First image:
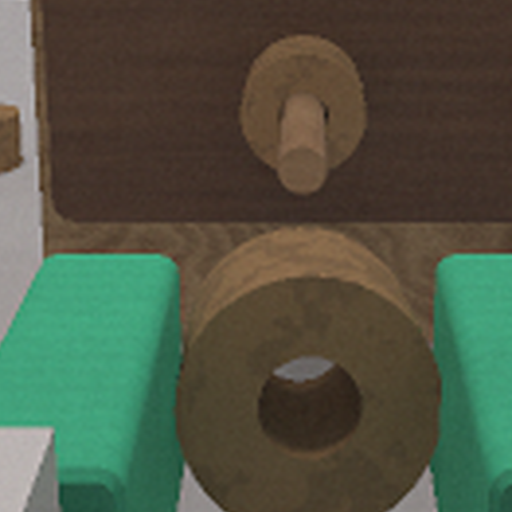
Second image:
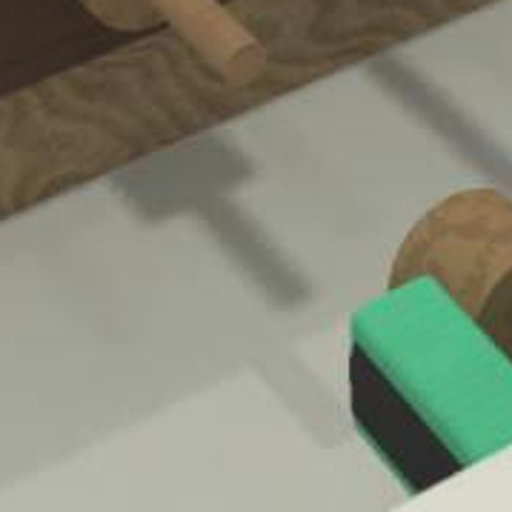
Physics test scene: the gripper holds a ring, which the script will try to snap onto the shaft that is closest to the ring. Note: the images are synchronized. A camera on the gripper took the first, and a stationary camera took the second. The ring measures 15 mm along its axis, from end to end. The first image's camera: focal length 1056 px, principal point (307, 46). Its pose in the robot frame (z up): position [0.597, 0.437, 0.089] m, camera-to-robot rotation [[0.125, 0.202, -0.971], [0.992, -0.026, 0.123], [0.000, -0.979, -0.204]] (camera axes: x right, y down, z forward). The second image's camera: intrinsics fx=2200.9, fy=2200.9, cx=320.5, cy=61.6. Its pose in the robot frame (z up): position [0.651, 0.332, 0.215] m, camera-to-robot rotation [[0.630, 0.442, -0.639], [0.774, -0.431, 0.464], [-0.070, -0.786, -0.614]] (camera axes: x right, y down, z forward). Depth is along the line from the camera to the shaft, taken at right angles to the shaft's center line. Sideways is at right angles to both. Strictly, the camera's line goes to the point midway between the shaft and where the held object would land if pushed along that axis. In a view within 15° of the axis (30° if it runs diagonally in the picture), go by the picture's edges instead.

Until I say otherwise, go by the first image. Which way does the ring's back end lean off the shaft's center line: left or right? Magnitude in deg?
3 deg right
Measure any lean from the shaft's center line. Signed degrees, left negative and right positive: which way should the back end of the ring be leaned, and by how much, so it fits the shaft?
-3°
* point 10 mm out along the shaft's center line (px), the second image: (288, 105)
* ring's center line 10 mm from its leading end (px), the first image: (306, 383)
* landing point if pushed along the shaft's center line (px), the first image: (302, 166)
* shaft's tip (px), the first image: (302, 170)
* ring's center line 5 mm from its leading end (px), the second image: (483, 285)
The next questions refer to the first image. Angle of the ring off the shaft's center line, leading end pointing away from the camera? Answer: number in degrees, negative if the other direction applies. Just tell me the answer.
+8
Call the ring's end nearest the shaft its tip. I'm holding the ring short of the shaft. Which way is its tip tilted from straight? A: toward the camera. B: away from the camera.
B
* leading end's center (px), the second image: (456, 266)
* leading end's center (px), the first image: (300, 337)
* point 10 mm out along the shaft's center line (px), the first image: (302, 197)
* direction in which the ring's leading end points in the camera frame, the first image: [-0.05, -0.06, 1.00]
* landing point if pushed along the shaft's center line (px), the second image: (246, 61)
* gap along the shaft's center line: 46.0 mm
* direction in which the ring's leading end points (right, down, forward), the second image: [-0.56, -0.36, 0.75]
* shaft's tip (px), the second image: (246, 64)
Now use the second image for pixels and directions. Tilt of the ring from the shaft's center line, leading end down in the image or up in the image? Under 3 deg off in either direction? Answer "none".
down
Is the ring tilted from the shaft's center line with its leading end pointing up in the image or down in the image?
down
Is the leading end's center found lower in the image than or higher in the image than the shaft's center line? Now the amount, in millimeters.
0.3 mm higher
